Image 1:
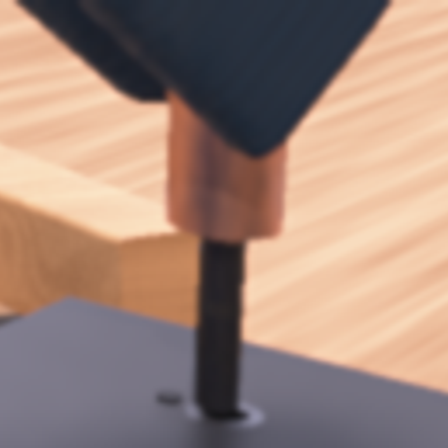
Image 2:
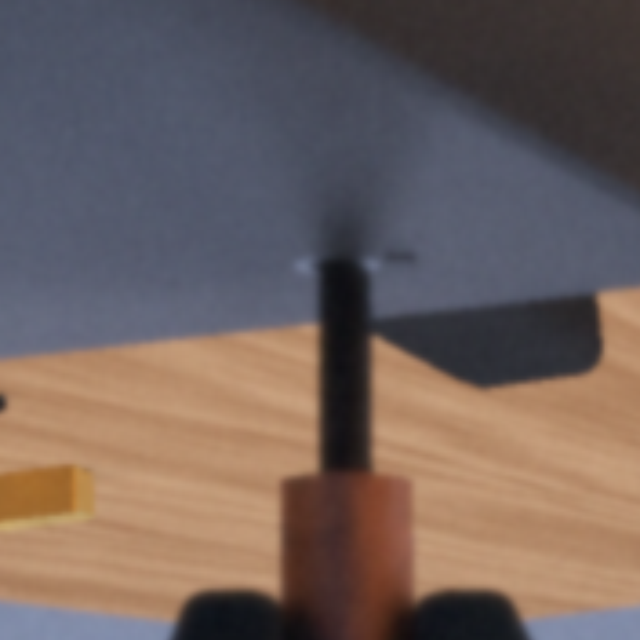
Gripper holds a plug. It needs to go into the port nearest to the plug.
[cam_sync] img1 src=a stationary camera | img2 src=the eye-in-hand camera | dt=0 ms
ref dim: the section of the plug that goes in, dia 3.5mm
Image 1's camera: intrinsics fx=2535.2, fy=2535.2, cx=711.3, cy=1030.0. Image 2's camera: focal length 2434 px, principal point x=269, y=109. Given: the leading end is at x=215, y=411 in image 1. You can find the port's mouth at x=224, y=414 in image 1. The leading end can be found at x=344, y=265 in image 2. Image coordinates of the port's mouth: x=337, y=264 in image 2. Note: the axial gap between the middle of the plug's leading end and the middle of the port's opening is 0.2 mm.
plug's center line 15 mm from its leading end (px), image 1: x=224, y=209
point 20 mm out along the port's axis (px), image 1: x=238, y=142
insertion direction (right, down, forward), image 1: [-0.15, 0.84, 0.52]
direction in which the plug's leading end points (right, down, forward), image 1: [-0.15, 0.84, 0.52]
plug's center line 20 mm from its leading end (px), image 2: x=347, y=577
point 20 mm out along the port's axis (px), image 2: x=339, y=575
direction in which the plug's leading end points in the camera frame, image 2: [0.00, -0.96, 0.28]
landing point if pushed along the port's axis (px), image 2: x=344, y=262
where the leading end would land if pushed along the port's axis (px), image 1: x=215, y=413

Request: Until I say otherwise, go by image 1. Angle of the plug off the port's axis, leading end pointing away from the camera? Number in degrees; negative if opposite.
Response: 0
